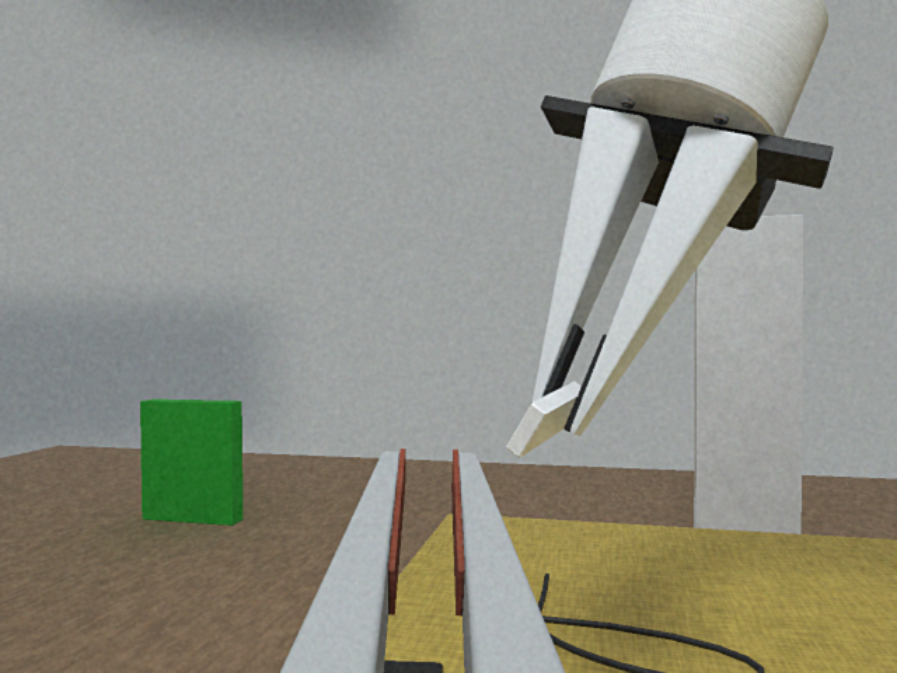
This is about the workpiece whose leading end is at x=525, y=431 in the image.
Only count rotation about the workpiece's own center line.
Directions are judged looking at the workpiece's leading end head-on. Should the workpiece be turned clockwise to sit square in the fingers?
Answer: No

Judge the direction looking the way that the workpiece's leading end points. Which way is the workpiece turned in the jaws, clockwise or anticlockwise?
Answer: Anticlockwise

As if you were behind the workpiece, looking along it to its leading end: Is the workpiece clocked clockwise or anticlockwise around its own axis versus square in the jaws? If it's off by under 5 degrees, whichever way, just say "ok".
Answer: Anticlockwise

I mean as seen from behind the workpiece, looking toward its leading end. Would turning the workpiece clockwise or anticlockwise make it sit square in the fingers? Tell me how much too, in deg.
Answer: Clockwise, 14.3 degrees
